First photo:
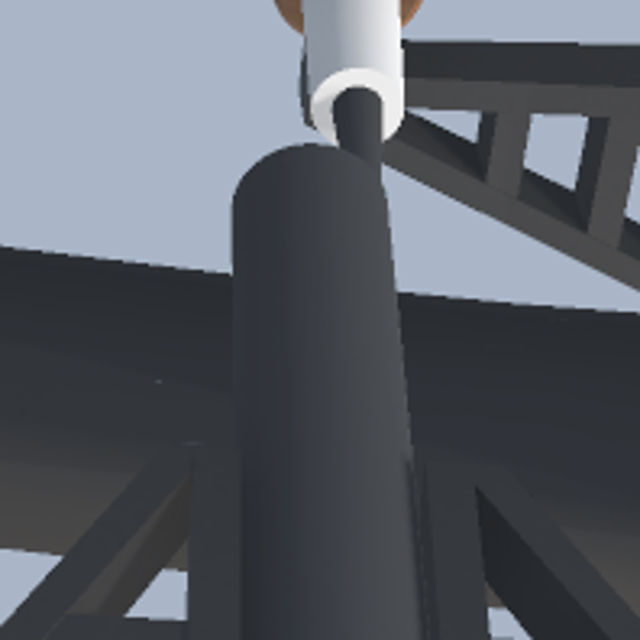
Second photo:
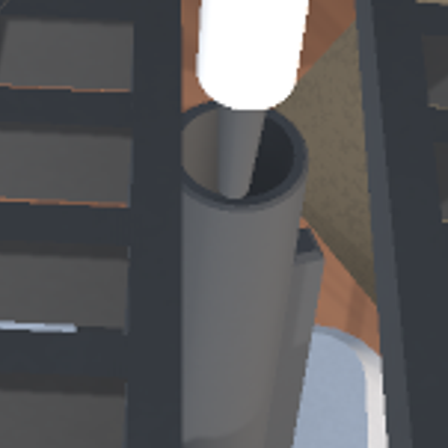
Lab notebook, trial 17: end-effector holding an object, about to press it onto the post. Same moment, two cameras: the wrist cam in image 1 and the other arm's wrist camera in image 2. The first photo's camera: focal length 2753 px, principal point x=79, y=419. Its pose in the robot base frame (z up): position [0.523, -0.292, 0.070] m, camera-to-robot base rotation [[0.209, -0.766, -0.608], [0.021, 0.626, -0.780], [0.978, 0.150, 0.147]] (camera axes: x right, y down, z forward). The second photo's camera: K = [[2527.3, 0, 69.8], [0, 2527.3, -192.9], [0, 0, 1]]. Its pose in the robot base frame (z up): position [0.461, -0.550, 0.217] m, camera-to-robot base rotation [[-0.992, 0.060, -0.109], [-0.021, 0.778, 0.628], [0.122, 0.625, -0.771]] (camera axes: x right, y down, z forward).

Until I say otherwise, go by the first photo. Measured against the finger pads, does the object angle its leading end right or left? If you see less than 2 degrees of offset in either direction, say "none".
none
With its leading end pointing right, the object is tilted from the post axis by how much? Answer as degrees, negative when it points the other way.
-1
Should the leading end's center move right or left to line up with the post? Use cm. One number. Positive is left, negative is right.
-0.3
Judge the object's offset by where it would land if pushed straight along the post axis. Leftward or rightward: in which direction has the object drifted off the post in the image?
Leftward
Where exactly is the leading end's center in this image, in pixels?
x=309, y=207
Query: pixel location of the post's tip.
x=364, y=202
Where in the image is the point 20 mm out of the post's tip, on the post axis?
x=377, y=404
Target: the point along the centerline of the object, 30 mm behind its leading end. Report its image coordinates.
x=326, y=523
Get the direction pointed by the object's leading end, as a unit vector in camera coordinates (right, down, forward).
[0.04, -0.61, 0.79]
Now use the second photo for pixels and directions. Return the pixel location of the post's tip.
x=233, y=186
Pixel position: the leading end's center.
x=236, y=151
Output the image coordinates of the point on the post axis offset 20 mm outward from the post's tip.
x=211, y=370
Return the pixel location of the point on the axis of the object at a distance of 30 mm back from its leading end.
x=201, y=418
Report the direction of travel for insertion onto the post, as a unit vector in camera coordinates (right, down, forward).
[0.03, -0.73, -0.68]
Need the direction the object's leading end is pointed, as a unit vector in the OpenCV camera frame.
[0.04, -0.74, -0.67]
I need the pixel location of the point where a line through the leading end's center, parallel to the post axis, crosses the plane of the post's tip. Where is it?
x=236, y=146
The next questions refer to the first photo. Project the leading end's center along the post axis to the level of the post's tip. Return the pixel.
x=309, y=203
